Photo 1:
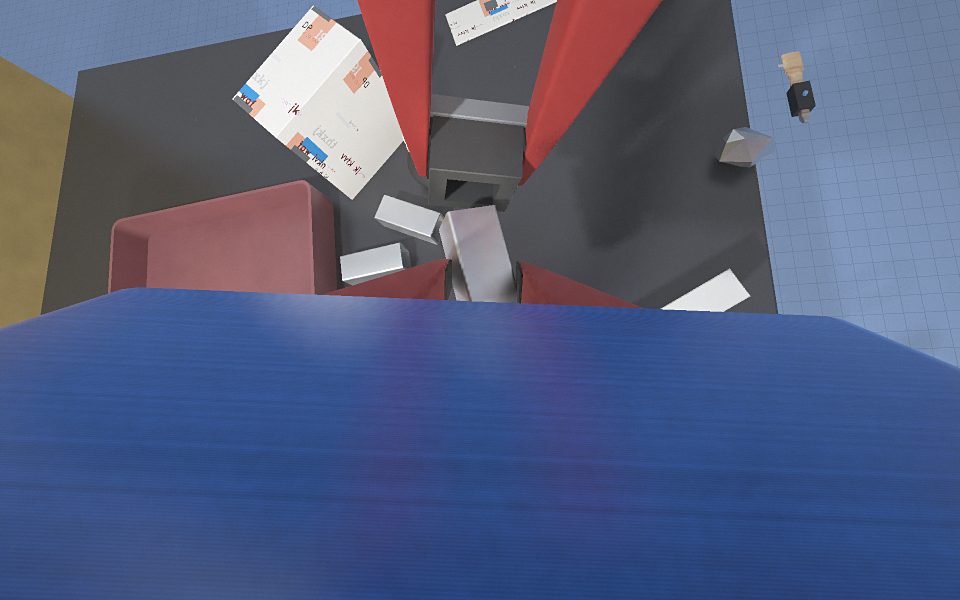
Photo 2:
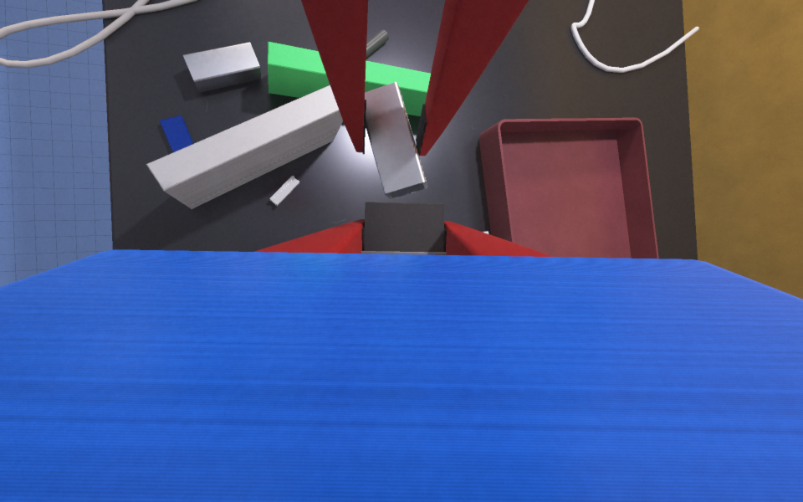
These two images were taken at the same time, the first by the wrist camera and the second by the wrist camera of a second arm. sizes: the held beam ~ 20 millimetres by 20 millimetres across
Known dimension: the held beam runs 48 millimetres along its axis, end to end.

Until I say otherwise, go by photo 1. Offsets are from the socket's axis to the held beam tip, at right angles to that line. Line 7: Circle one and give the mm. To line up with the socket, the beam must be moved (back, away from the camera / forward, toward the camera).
Forward, toward the camera, 4.1 mm
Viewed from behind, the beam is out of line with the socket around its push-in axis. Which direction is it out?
Clockwise
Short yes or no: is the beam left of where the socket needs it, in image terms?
Yes
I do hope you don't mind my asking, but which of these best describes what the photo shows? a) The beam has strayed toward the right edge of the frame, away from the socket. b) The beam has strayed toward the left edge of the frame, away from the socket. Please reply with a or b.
b
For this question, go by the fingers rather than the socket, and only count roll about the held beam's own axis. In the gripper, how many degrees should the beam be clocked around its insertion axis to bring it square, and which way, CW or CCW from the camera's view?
15° CCW
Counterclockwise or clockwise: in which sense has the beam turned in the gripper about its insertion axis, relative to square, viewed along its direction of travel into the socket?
Clockwise
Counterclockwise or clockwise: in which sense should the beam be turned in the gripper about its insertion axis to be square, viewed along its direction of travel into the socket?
Counterclockwise
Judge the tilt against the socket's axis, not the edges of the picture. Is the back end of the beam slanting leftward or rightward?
It slants rightward.
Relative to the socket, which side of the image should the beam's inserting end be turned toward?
Right
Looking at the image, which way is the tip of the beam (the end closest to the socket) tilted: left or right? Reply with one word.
left
